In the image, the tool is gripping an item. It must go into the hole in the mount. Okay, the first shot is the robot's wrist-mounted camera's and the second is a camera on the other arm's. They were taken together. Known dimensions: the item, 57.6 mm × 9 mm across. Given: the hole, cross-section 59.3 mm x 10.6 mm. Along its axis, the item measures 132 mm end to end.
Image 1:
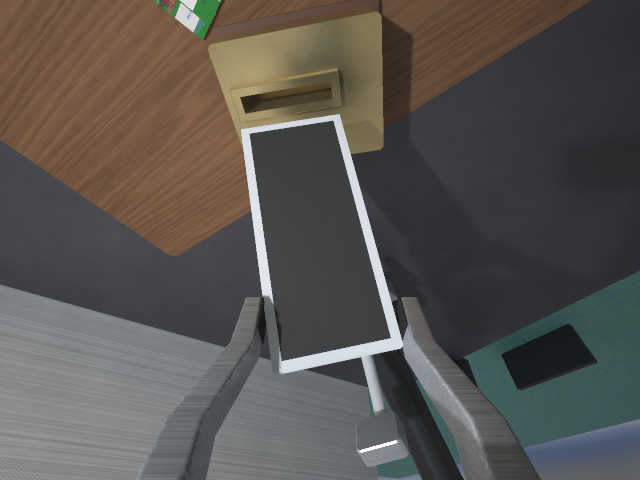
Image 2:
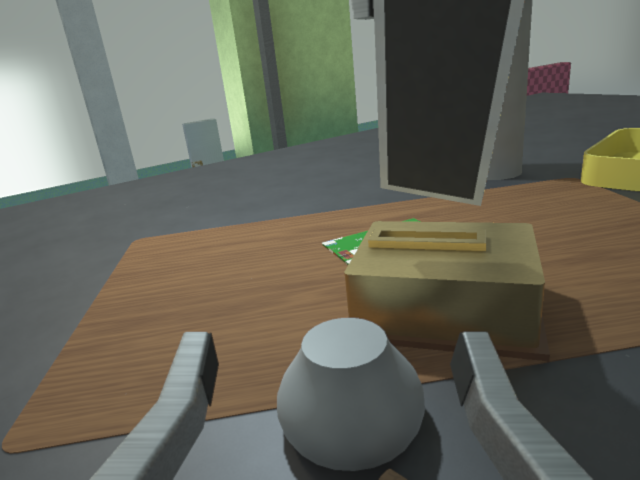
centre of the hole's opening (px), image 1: (286, 98)
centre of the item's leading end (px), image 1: (291, 125)
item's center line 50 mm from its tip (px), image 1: (306, 199)
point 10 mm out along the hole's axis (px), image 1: (285, 103)
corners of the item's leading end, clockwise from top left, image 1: (243, 128), (337, 114), (336, 122), (245, 136)
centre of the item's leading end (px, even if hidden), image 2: (430, 192)
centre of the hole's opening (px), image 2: (426, 234)
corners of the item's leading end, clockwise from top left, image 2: (386, 180), (480, 196), (478, 205), (383, 188)
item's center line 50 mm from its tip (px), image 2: (436, 123)
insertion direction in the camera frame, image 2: [0.11, 0.92, 0.38]
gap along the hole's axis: 30 mm
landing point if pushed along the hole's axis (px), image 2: (431, 239)
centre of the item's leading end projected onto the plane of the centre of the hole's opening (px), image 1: (294, 108)
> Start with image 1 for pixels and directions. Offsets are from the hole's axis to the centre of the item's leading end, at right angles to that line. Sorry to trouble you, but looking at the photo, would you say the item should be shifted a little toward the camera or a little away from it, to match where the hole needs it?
toward
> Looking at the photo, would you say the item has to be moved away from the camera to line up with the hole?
No
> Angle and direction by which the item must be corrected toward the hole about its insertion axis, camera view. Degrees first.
6° counterclockwise
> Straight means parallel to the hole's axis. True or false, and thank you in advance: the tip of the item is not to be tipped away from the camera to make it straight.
False
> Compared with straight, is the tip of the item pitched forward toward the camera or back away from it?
The tip is pitched forward toward the camera.
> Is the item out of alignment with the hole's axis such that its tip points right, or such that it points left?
left
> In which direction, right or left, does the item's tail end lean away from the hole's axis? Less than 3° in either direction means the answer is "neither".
right
